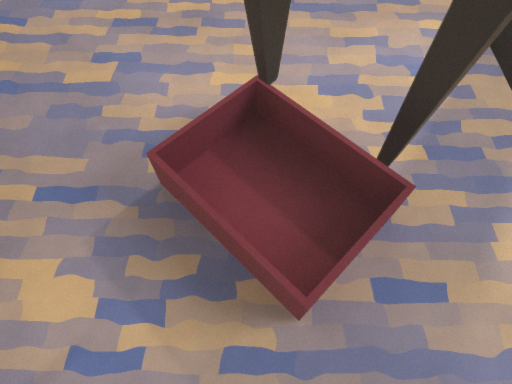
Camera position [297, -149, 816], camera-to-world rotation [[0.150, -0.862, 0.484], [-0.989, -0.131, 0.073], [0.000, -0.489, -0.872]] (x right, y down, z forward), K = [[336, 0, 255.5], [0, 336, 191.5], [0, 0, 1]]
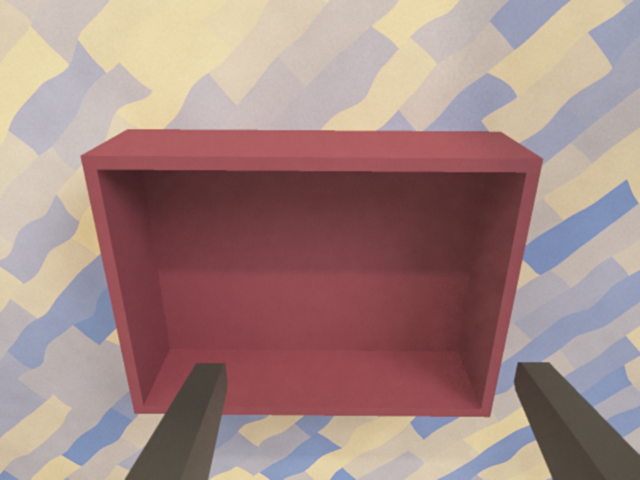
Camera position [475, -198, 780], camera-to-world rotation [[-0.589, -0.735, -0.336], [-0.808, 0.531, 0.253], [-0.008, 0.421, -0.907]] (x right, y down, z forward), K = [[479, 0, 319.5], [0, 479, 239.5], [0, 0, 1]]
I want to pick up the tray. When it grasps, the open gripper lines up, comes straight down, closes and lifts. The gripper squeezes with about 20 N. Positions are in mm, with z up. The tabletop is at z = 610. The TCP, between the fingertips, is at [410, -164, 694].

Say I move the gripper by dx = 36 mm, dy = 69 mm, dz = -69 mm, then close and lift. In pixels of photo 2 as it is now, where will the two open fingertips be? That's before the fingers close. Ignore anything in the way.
[56, 271] and [232, 270]

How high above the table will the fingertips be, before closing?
16 mm

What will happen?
It's held firmly, and lifts cleanly.

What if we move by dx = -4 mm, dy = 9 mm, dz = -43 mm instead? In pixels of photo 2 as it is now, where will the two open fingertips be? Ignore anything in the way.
[239, 303] and [446, 302]

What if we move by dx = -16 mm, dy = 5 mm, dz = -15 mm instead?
[261, 381] and [504, 380]
